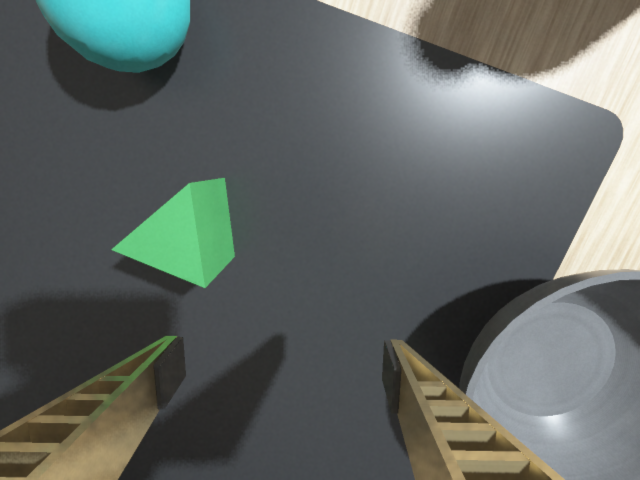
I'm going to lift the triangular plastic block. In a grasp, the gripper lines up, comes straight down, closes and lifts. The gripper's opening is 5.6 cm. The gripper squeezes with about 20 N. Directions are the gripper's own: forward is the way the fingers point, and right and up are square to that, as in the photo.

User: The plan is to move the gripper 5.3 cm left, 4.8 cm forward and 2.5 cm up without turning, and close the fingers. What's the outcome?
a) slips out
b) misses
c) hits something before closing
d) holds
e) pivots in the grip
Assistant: d

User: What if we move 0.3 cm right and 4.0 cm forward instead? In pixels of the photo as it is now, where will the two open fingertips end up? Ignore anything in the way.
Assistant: (231, 301) and (373, 304)
